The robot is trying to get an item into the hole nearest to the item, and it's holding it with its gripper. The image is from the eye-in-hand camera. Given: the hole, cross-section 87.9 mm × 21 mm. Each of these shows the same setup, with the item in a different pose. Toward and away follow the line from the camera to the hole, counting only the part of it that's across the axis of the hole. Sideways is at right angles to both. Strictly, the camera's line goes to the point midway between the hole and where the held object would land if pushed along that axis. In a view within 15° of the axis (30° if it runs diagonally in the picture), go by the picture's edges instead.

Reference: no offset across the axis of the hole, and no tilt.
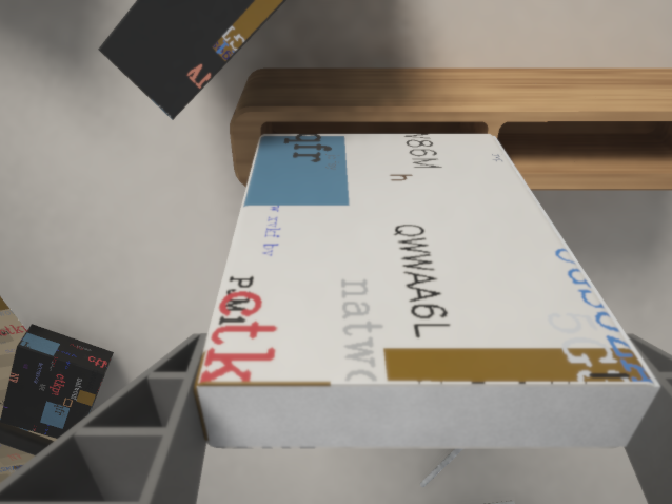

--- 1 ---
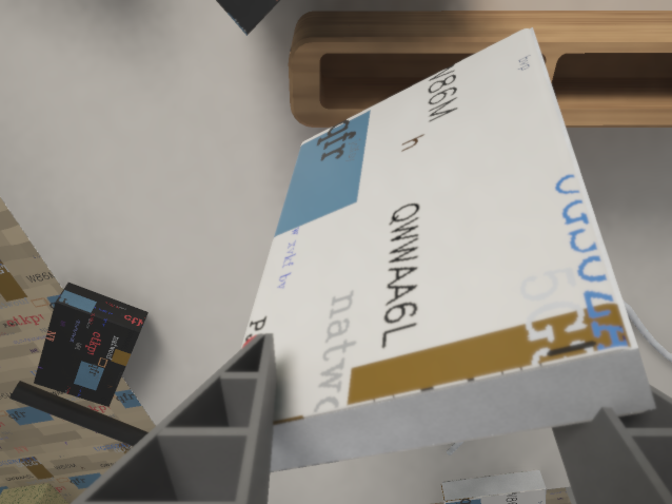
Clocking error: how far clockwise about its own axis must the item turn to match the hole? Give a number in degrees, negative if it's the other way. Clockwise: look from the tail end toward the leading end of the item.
31.2

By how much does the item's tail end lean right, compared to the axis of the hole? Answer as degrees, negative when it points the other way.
-11.0

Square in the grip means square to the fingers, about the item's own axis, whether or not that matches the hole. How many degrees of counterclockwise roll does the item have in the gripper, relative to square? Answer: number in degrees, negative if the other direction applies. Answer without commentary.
31.7
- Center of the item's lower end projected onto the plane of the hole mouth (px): (404,88)

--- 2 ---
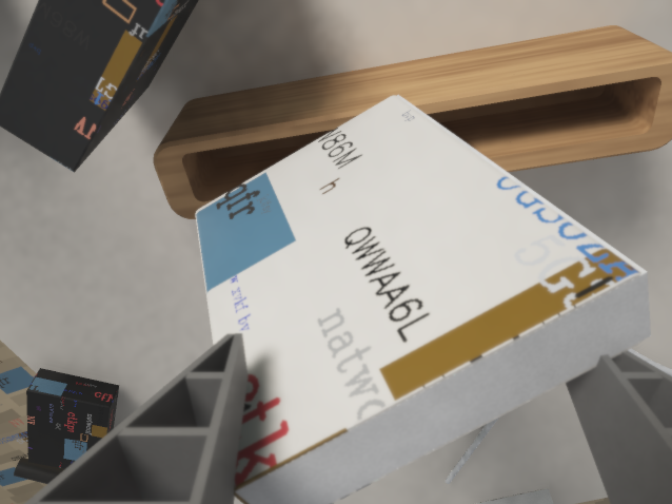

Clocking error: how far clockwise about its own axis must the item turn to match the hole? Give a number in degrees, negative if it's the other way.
16.0

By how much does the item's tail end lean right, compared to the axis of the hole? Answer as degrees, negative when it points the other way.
14.2

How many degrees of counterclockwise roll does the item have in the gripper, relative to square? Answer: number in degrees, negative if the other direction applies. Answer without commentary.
25.7
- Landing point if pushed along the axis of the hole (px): (305,163)

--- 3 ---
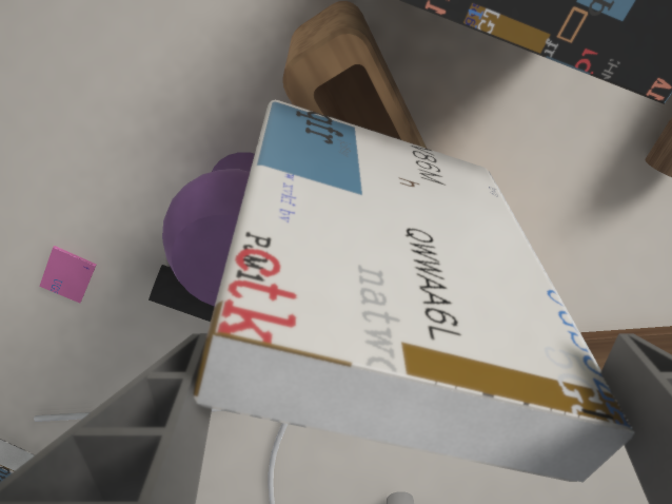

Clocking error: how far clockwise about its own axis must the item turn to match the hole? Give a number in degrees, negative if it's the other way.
41.8

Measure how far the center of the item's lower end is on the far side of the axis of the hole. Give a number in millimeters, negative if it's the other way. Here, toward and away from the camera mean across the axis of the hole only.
-11

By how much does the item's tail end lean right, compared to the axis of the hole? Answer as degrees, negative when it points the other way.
0.0

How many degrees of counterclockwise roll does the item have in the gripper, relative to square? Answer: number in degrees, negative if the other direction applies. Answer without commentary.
-17.8
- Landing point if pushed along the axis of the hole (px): (373,152)

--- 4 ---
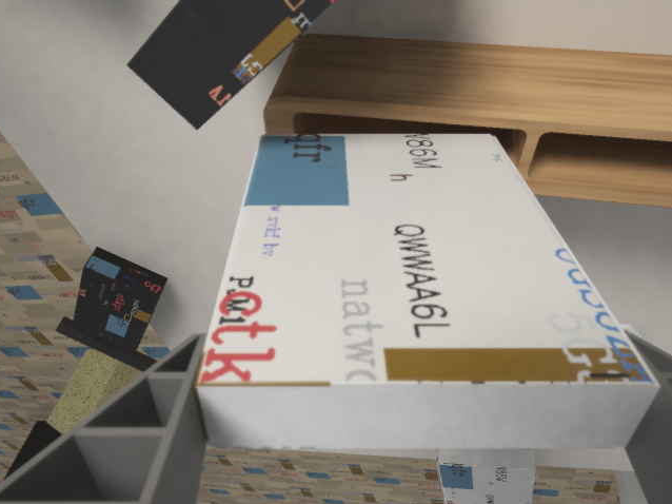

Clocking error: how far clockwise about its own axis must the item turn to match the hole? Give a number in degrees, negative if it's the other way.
0.0

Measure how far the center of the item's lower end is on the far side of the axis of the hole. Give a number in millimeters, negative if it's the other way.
1

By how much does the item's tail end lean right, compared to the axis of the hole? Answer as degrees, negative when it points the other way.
9.1

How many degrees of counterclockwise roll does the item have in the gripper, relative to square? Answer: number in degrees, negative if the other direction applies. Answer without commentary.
0.0
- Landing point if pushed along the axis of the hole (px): (378,143)

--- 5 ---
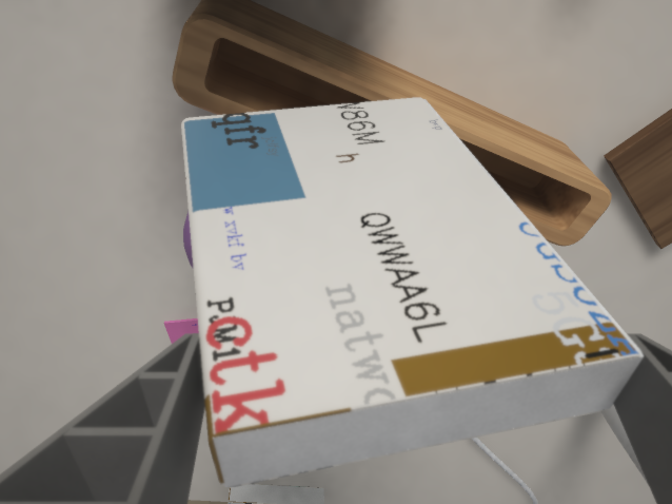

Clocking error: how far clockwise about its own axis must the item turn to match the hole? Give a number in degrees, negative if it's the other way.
22.7

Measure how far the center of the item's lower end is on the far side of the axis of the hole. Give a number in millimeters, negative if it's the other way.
-1

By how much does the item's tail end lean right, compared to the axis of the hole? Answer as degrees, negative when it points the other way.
10.6

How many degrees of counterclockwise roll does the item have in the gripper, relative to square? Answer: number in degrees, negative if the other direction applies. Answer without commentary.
-0.7
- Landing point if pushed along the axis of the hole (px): (306,104)

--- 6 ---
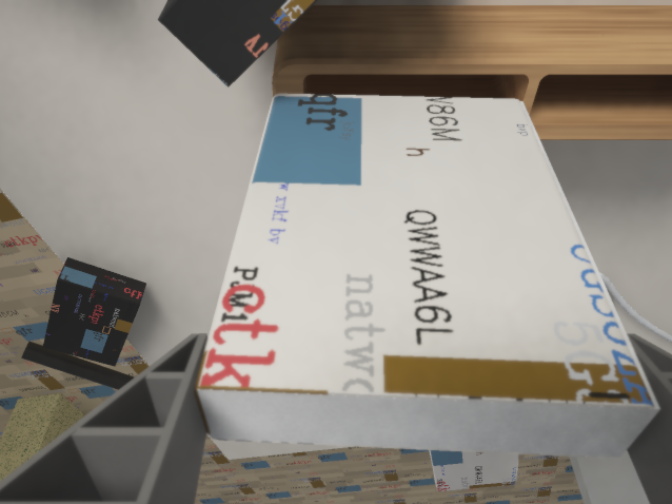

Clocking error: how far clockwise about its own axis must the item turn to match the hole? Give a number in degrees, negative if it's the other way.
0.0

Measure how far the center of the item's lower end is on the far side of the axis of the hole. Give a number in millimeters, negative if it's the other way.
-8

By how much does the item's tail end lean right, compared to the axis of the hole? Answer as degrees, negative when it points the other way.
-2.0

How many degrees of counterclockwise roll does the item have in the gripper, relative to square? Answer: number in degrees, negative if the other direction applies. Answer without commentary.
-0.1
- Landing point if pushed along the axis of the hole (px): (388,87)

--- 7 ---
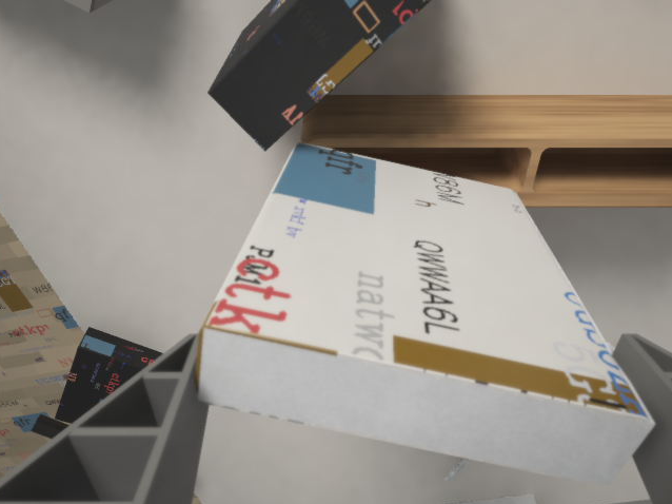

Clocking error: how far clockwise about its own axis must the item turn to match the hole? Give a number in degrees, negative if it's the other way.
-10.8

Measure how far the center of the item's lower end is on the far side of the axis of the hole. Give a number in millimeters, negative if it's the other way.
-10

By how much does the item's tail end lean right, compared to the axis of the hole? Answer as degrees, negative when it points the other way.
-2.5

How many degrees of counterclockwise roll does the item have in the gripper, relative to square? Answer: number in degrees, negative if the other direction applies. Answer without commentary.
-11.1
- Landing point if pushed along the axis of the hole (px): (392,159)
